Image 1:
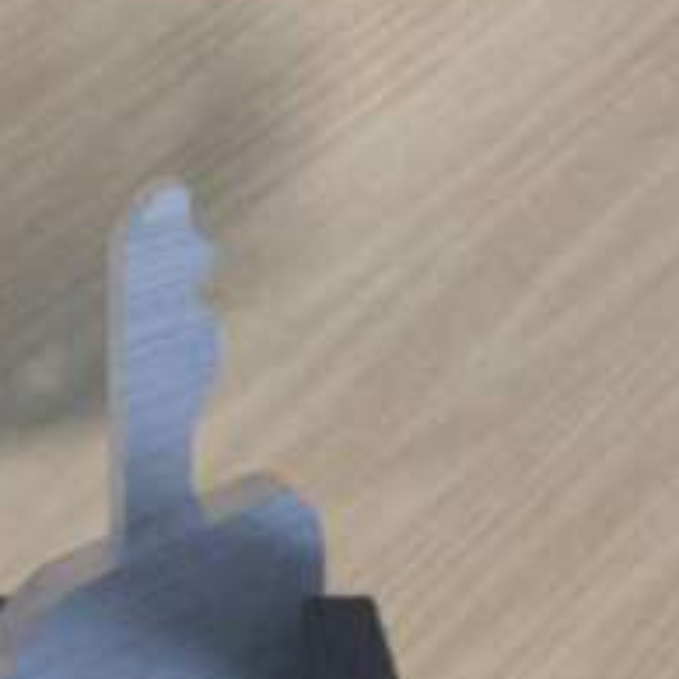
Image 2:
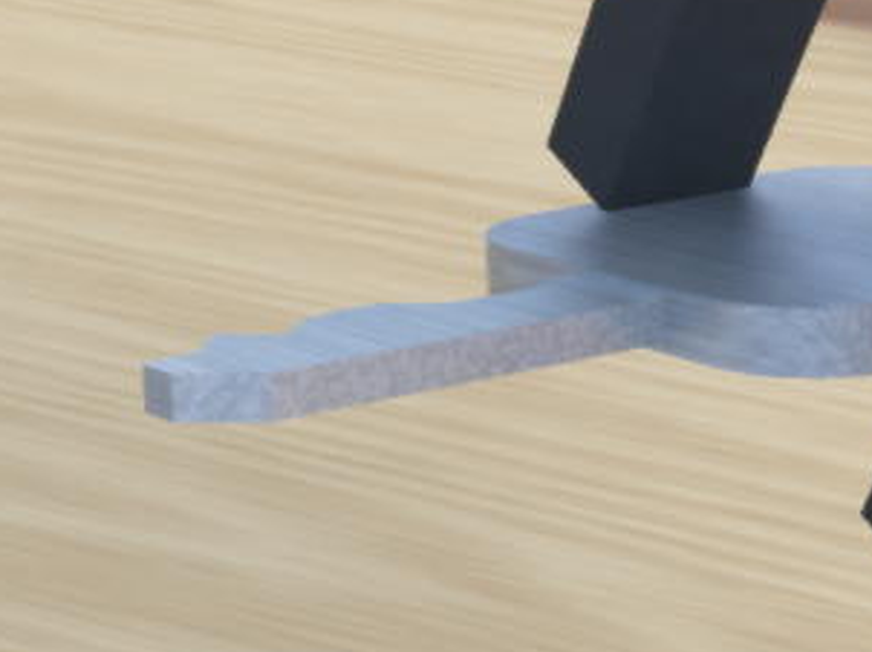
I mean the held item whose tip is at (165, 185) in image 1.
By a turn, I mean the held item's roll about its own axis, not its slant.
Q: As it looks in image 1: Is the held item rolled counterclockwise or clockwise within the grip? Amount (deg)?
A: 32° counterclockwise
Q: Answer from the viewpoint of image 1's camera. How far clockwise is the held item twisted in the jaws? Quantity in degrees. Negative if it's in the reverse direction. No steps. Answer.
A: -32
